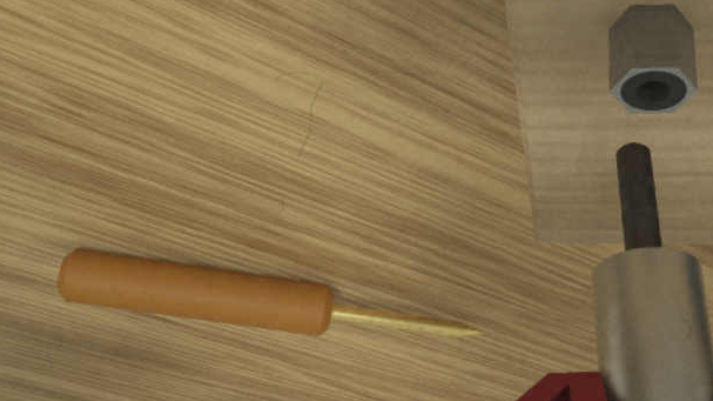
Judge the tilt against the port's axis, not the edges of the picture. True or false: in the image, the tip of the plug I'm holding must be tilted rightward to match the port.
True

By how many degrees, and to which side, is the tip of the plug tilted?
4° to the left

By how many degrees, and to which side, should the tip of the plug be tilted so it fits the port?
4° to the right

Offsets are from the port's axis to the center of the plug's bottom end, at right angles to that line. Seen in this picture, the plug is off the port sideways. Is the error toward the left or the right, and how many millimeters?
Toward the left, 2.4 mm

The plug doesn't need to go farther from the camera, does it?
Yes, it does.

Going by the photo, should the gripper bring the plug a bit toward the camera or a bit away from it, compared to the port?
A bit away from the camera, 5.5 mm.

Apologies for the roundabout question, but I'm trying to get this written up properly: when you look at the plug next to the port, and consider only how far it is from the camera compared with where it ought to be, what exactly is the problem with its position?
It's too close to the camera
